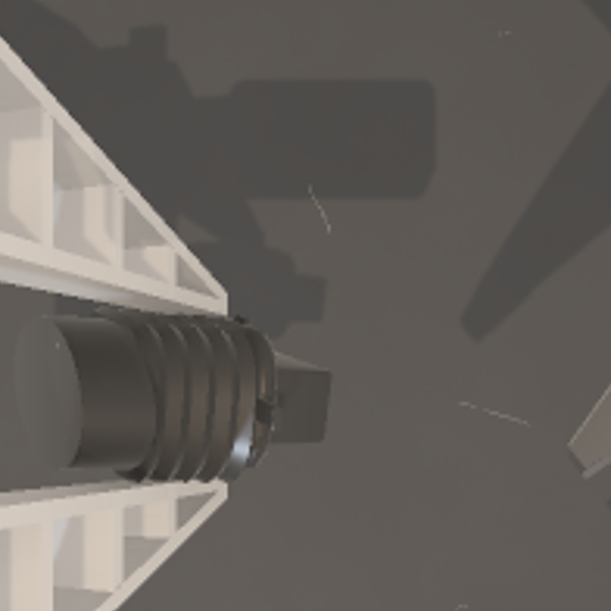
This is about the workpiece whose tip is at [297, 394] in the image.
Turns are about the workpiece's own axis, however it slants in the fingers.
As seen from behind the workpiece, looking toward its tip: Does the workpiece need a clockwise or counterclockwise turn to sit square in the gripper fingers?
counterclockwise
